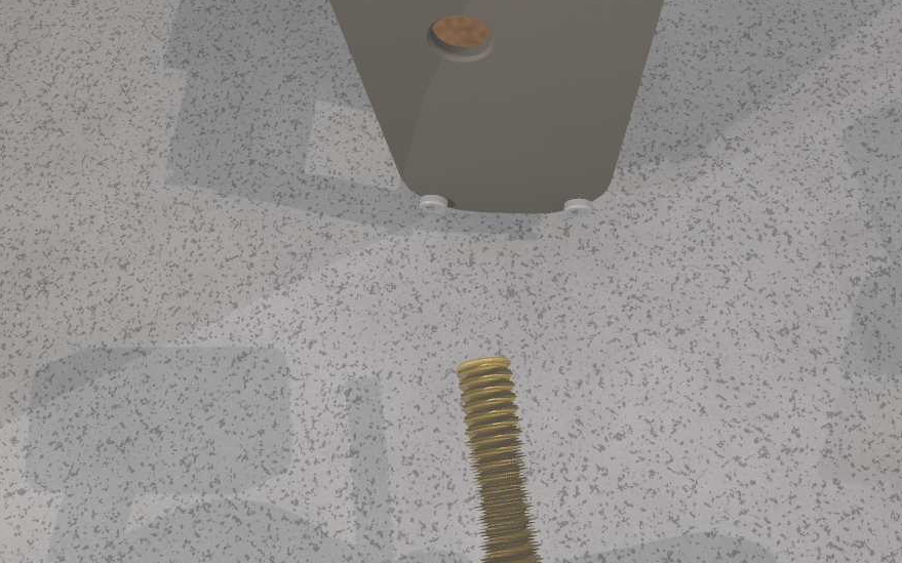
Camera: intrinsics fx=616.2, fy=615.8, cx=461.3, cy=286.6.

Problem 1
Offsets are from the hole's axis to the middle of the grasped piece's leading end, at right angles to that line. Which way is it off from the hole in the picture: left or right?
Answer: Right

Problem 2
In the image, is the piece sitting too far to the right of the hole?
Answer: Yes

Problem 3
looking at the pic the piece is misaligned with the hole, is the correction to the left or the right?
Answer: to the left

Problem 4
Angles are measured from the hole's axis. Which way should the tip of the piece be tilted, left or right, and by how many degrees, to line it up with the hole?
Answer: Right, 11.8 degrees

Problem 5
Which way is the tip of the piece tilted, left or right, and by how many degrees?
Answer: Left, 11.8 degrees

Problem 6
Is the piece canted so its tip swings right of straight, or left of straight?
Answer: Left

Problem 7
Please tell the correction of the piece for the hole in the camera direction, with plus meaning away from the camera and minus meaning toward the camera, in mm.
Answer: -13 mm

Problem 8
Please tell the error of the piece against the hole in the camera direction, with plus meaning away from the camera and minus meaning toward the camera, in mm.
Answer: +13 mm

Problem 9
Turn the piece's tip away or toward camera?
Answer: toward

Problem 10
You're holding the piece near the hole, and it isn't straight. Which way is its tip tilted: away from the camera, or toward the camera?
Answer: away

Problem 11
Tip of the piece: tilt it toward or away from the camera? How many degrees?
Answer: Toward, 2.6°
